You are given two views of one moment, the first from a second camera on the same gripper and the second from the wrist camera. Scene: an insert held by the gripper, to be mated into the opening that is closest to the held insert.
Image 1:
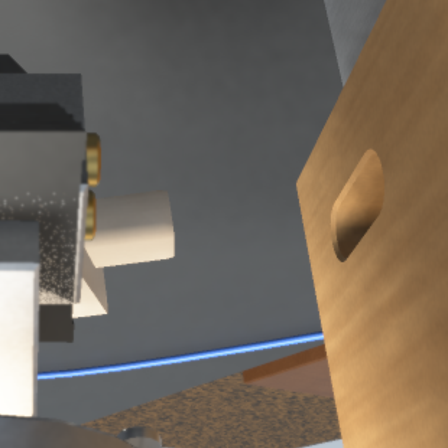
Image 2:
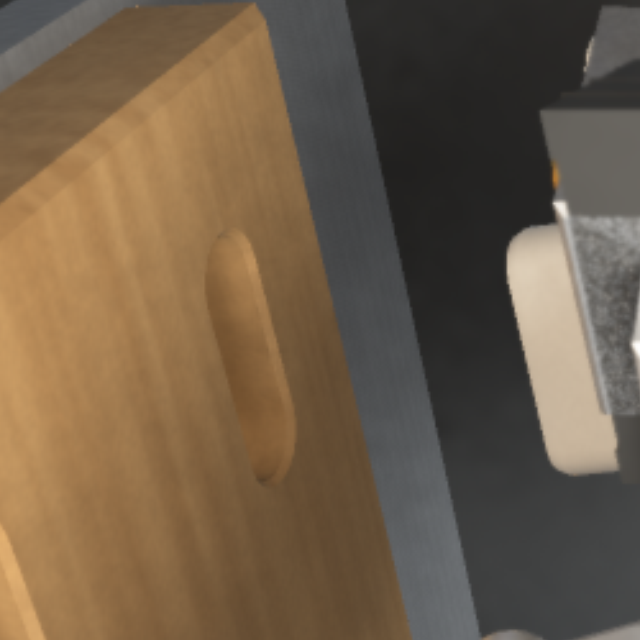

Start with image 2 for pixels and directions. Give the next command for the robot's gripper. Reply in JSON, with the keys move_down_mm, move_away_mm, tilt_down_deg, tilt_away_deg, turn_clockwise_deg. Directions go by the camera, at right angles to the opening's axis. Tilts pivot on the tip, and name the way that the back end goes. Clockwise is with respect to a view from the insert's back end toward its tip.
{"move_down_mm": -0.1, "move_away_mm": 1.6, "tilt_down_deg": 5, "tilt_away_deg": 6, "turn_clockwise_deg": -12}

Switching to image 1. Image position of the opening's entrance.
[355, 208]

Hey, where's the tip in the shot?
[171, 225]

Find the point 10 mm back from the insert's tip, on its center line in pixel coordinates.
[107, 233]

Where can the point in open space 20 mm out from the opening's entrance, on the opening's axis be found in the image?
[223, 213]

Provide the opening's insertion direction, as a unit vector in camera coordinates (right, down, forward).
[1.00, -0.04, -0.05]

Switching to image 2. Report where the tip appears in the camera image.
[540, 354]

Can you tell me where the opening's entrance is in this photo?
[253, 360]

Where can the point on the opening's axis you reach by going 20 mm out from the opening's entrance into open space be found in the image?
[460, 355]

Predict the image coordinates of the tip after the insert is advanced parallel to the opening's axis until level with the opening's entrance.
[244, 362]

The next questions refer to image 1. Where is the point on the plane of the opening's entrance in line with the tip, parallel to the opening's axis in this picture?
[355, 219]
